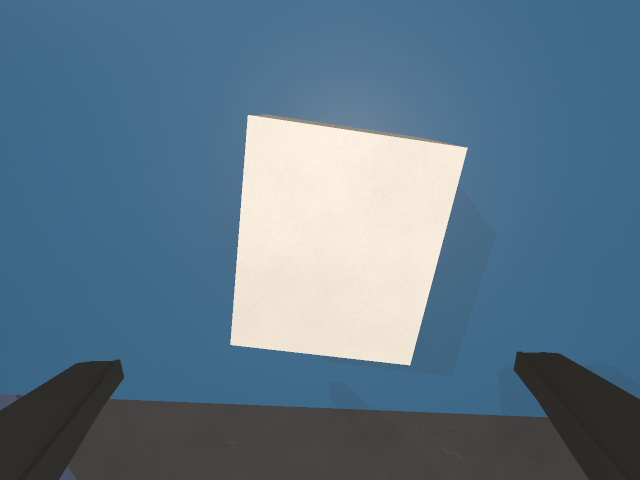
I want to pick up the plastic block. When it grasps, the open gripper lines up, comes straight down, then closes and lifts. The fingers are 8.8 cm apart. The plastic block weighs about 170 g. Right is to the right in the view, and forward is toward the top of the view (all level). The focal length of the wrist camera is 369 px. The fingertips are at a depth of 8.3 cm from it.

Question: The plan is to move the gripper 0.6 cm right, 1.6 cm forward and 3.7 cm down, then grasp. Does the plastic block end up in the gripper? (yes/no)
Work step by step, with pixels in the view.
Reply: Open fingertips: (195, 245) and (481, 240)
Their height above the table: 4.0 cm
Way in: clear.
The fingers overlap it by 0.5 cm from their tips.
Width at the pads: 6.0 cm
Once gripped, the pads press on it about 10° from head-on.
Weight: about 170 g
Center of mass: (334, 232), 0.2 cm horizontally from the middle of where it's gripped
The pads can hold that.
Answer: yes

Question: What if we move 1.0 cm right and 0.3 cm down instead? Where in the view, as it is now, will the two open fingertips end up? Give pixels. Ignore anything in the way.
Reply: (172, 358) and (549, 350)

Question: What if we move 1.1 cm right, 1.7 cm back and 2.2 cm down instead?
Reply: (206, 365) and (502, 359)

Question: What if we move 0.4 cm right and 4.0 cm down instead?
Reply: (195, 287) and (463, 283)

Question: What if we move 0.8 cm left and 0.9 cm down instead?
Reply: (108, 343) and (463, 336)
